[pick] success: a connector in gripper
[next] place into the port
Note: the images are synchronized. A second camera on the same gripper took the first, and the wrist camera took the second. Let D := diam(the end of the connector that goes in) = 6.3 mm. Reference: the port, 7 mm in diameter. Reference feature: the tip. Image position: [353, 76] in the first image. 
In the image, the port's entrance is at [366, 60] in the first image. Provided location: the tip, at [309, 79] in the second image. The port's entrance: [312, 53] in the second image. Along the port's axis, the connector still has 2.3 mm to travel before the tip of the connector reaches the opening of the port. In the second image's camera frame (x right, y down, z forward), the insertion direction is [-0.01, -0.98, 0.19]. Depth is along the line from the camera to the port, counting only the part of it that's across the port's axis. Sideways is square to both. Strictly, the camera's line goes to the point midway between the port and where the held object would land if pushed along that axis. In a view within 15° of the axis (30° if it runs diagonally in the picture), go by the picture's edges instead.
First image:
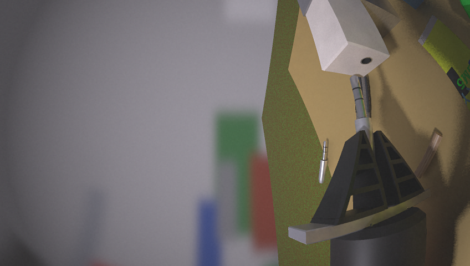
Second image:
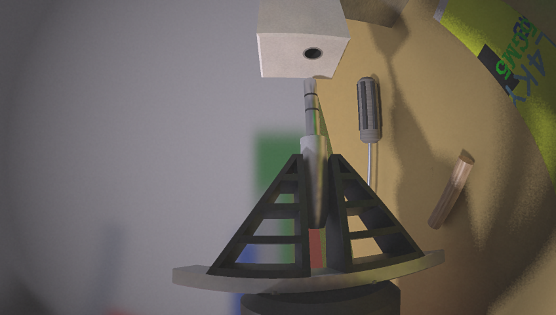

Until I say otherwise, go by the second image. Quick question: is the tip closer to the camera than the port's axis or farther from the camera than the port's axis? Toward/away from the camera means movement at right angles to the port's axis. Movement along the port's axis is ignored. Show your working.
The second image: tip at [309, 79], port at [312, 53]
The first image: tip at [353, 76], port at [366, 60]
Let g be the gap along the axis, d the offset away from the second image's camera, and s the offset to the right in the second image
s ≈ -2.4 mm
In the second image it looks 12.8 mm out along the axis: 0.77 g + 0.64 d + 0.01 s = 12.8
In the first image it looks -12.8 mm across the axis (right is positive): -0.63 d + 0.78 s = -12.8
Solving: g = 2.2 mm, d = 17.3 mm
Final answer: farther
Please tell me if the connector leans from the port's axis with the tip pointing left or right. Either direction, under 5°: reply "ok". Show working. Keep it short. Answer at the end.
Tip at [309, 79]
50 mm back along its center line: [315, 185]
If it were straight, that would be at [315, 185]
The difference has a component of 0.0 px left
At about 2.38 px/mm, that's 0.0 / 2.38 = 0.0 mm
Its tail end leans asin(0.0 / 50) = 0° that way
Final answer: ok
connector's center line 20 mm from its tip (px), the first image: [360, 104]
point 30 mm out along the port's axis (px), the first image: [379, 107]
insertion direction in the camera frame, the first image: [-0.01, -0.98, 0.19]
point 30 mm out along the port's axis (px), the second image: [318, 119]
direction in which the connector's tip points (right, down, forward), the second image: [-0.01, -0.98, 0.19]
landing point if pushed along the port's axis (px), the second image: [309, 76]
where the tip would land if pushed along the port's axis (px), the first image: [352, 74]
